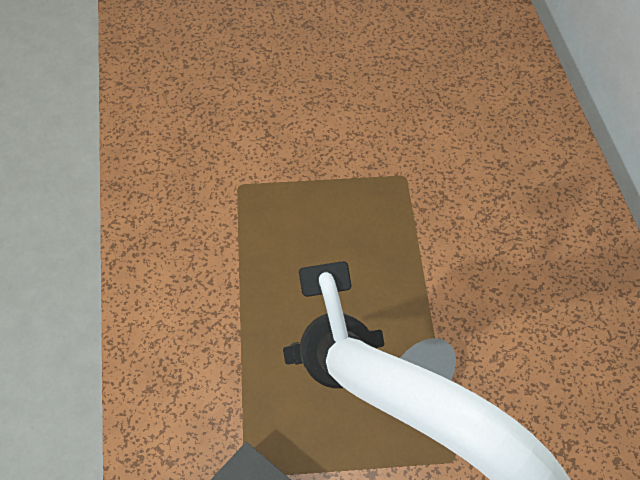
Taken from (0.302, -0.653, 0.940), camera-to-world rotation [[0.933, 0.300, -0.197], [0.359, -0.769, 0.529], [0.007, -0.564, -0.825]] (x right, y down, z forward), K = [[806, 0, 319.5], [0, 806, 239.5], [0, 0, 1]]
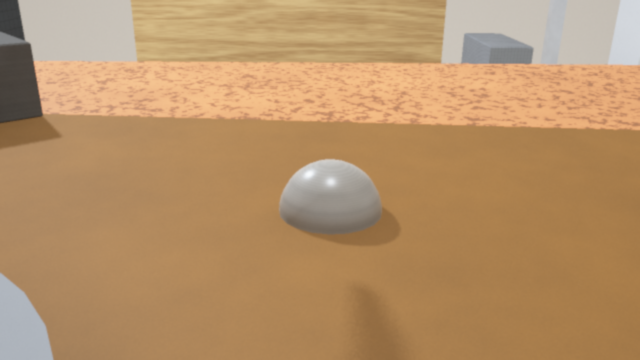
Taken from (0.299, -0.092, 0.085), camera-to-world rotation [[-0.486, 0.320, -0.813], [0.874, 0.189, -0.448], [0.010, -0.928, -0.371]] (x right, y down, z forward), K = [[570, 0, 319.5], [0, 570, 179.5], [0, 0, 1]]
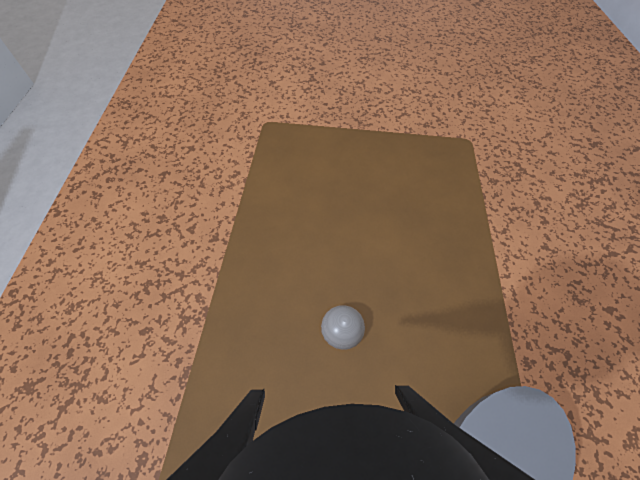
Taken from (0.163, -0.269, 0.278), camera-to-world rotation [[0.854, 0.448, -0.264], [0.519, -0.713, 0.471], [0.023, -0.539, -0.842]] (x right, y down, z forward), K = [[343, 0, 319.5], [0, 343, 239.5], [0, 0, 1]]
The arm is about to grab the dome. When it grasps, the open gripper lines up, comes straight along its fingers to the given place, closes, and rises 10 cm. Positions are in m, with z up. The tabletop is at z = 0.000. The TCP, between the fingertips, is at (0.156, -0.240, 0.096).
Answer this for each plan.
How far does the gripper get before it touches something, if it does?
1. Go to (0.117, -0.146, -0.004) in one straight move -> About 0.136 m
